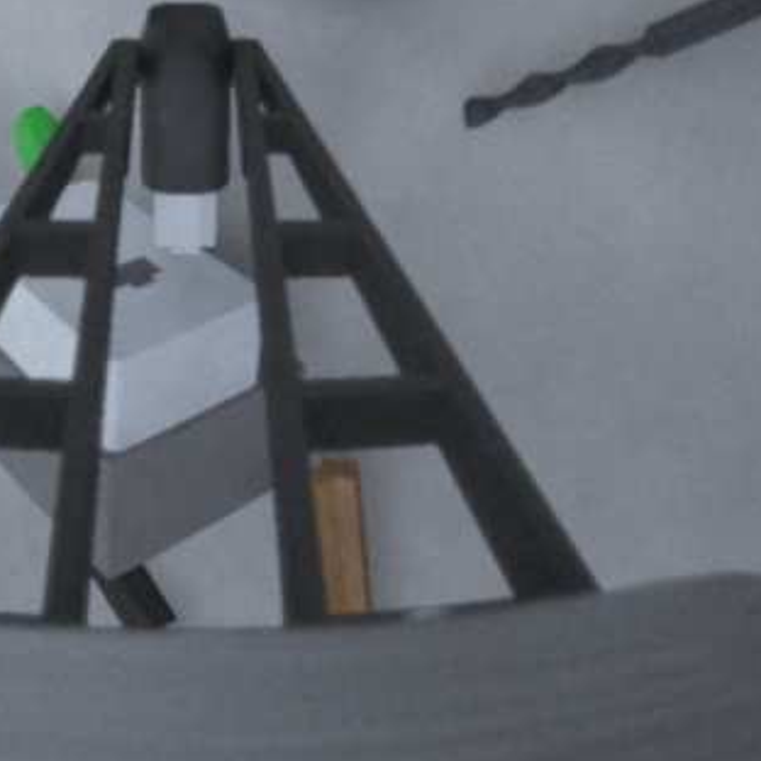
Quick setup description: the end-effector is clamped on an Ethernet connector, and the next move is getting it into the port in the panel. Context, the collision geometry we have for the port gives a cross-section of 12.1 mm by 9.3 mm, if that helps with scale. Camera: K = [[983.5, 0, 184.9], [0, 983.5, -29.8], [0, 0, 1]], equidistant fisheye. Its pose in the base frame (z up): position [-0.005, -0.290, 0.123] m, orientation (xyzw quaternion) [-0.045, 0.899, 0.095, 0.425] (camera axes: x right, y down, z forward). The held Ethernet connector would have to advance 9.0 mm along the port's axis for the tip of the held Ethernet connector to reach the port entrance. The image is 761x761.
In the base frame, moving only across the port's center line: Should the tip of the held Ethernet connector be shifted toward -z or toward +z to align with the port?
+z

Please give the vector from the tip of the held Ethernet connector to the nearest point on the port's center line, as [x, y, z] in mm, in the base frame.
[7.0, -0.5, 8.3]

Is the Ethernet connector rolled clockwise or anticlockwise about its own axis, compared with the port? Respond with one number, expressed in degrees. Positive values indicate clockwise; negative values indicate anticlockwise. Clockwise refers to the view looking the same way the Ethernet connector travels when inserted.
39

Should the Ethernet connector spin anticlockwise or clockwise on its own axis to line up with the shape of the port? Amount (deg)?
anticlockwise, 39°

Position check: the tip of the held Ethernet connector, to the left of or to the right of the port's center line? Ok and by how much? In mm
right, 10.9 mm

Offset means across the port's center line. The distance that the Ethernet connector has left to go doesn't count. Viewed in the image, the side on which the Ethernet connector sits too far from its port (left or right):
Right

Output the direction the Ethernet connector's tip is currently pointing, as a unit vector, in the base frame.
[0.13, 0.99, -0.11]

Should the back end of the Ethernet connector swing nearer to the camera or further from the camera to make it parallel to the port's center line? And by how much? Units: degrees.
further, 7°

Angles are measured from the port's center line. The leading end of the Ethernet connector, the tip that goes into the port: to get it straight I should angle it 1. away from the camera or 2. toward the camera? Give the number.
2

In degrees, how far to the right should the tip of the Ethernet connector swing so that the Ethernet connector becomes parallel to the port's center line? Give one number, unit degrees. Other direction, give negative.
-3
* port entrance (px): (129, 272)
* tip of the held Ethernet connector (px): (185, 237)
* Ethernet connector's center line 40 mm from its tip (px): (185, 59)
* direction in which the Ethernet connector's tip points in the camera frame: [0.00, 0.93, 0.37]
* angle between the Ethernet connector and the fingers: 90°
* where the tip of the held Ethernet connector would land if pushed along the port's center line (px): (183, 274)
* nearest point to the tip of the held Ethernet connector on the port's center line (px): (130, 234)
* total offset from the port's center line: 10.9 mm
